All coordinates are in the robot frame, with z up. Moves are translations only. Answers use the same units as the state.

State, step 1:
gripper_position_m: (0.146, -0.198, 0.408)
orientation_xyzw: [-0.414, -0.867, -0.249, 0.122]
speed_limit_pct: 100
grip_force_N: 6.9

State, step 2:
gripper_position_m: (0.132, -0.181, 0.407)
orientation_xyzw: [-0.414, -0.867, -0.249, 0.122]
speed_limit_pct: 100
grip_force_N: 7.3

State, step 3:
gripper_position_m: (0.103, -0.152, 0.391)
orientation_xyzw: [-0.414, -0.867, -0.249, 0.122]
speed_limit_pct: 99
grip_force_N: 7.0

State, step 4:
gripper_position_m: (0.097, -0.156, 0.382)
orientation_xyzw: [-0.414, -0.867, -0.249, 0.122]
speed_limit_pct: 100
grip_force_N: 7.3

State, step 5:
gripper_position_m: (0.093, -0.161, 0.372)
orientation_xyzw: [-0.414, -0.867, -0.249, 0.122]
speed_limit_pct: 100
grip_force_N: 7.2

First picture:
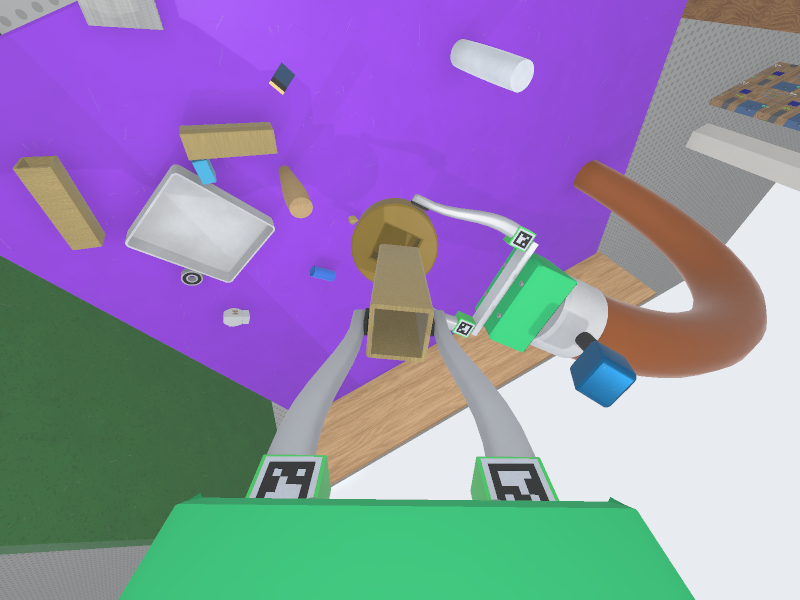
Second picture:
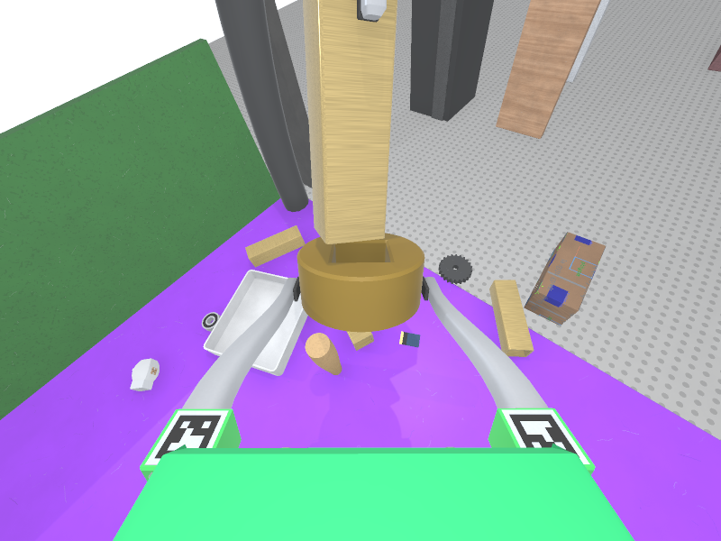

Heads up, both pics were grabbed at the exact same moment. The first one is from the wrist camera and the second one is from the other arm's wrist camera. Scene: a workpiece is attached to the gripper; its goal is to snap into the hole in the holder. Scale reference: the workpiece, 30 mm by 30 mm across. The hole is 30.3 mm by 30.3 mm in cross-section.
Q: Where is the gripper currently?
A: (0.093, -0.161, 0.372)

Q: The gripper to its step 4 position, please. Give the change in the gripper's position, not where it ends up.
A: (0.004, 0.005, 0.010)

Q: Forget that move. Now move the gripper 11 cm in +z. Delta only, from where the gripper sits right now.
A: (0.000, 0.000, 0.110)
